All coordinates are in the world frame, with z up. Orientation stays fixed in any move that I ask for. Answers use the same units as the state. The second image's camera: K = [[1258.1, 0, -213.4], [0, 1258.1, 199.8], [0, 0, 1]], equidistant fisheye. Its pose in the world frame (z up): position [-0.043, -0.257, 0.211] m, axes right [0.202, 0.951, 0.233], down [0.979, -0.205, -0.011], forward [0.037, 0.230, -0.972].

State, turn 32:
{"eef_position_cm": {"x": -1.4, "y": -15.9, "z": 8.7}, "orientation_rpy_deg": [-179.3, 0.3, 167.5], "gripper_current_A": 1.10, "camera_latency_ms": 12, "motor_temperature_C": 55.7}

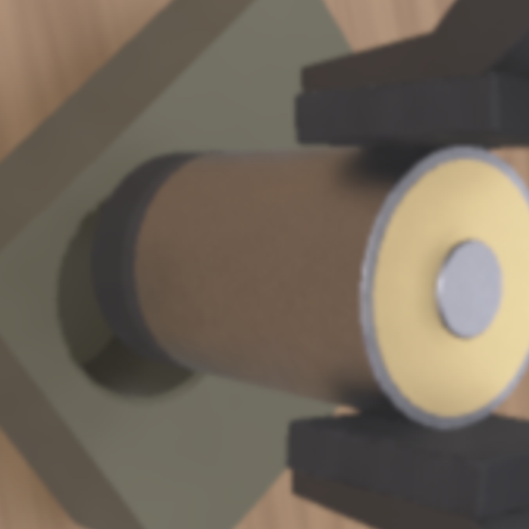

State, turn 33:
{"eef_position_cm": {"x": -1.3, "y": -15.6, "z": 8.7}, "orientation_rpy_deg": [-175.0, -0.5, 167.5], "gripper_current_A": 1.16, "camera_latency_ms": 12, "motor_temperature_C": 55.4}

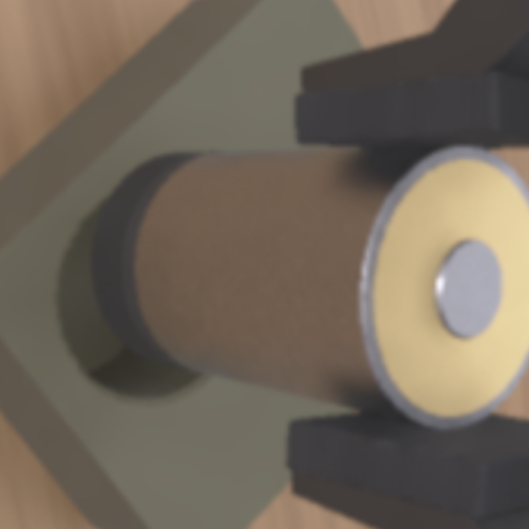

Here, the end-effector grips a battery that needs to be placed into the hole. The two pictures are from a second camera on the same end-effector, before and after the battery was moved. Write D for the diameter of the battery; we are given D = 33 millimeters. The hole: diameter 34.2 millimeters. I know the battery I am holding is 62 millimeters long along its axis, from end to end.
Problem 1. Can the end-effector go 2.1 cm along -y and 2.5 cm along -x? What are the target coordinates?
{"x": -3.8, "y": -17.7, "z": 8.7}

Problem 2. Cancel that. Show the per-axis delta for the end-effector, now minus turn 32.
{"x": 0.1, "y": 0.3, "z": 0.0}

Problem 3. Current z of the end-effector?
8.7
